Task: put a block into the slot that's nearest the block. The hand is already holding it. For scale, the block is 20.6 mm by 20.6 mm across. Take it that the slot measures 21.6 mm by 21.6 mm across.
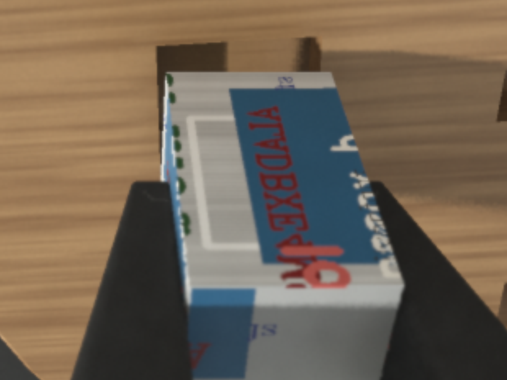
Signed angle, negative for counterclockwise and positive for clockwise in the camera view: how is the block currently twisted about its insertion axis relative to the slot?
4°

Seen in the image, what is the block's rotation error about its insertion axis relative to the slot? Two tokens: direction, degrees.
clockwise 4

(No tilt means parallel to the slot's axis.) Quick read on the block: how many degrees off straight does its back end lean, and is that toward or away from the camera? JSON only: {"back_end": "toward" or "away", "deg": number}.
{"back_end": "away", "deg": 2}

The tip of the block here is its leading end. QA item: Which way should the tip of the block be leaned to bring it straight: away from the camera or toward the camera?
The tip should be leaned 2° away from the camera.

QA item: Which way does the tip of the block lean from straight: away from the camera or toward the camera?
The tip leans 2° toward the camera.
